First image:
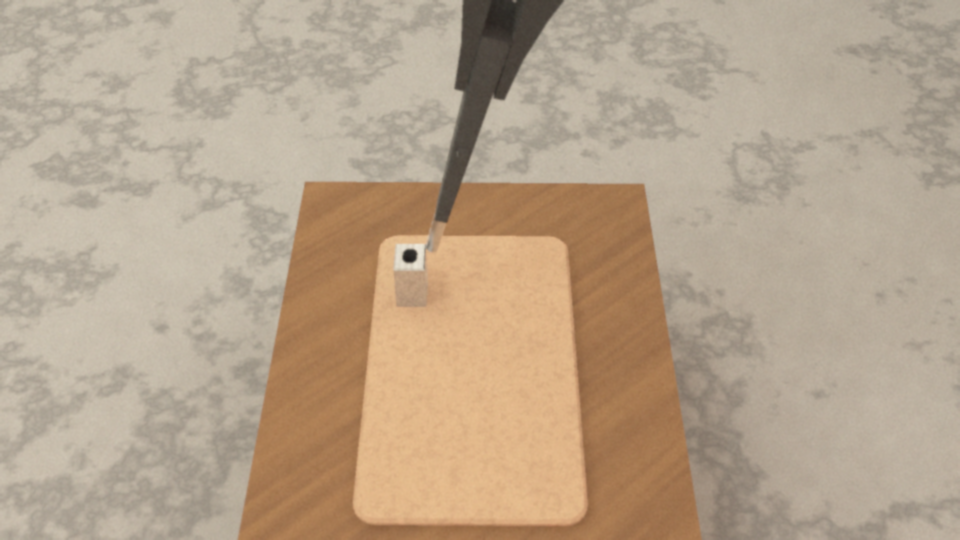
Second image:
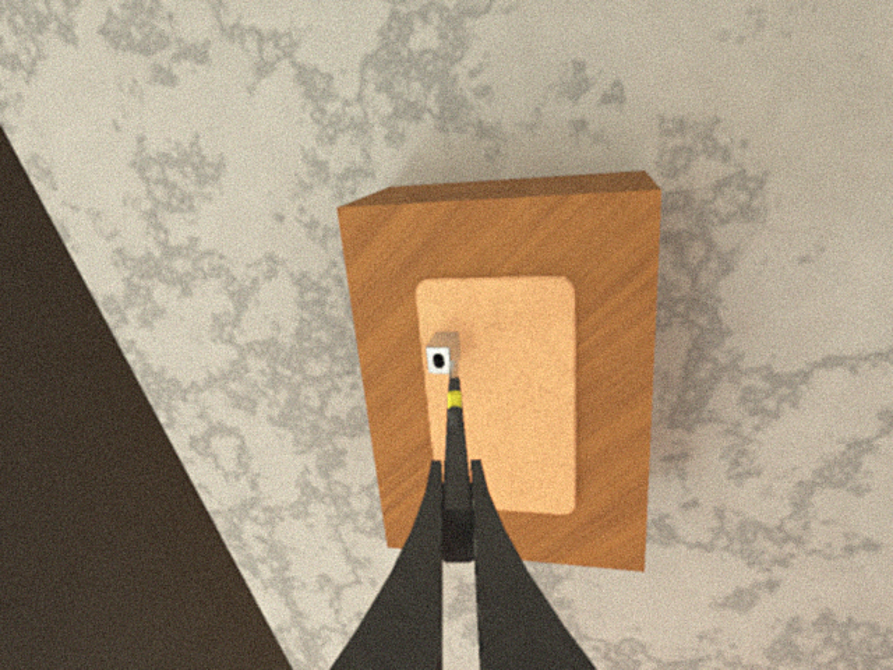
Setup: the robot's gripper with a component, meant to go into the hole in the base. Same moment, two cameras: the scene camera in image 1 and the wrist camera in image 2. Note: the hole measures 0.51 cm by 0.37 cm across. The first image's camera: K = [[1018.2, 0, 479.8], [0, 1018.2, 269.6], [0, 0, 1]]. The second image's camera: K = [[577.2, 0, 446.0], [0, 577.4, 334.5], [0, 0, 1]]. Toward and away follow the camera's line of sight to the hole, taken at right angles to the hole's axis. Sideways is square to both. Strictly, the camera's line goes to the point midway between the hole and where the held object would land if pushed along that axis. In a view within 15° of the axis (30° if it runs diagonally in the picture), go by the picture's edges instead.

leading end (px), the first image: (432, 245)
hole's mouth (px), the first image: (409, 255)
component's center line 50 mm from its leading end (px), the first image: (479, 84)
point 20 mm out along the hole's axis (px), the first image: (405, 192)
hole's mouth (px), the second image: (438, 360)
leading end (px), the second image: (453, 366)
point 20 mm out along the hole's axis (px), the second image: (420, 391)
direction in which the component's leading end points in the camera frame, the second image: [0.00, -0.42, 0.91]
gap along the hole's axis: 3.7 mm
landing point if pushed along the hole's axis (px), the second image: (456, 361)
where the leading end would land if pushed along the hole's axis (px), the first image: (432, 256)
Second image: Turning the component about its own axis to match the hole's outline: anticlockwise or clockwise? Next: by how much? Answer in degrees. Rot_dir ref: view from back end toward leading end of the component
anticlockwise, 4 degrees
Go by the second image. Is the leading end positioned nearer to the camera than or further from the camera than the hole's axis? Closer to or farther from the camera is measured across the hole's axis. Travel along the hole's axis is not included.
nearer
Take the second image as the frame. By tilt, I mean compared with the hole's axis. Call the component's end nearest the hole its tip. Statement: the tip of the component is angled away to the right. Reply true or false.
false
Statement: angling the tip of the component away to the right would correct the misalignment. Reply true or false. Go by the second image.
true
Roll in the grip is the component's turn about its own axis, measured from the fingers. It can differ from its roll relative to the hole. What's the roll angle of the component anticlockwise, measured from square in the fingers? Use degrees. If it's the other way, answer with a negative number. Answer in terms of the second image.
0
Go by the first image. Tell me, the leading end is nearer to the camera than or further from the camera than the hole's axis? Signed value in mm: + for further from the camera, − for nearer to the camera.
-0.6
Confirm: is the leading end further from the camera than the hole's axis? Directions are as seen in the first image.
no
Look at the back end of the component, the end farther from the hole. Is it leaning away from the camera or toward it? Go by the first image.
Toward it
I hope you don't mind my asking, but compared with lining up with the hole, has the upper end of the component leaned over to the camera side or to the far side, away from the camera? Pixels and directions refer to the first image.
Camera side
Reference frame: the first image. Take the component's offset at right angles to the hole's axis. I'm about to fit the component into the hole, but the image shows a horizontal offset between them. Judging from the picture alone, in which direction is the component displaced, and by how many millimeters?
Right, 5.4 mm.
